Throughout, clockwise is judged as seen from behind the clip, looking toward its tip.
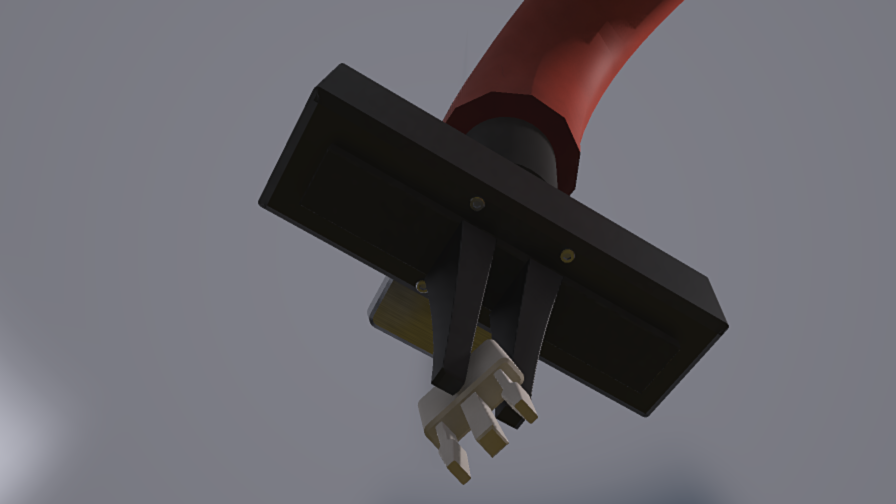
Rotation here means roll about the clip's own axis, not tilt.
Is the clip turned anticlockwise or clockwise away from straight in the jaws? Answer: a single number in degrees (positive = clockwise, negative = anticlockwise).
-19
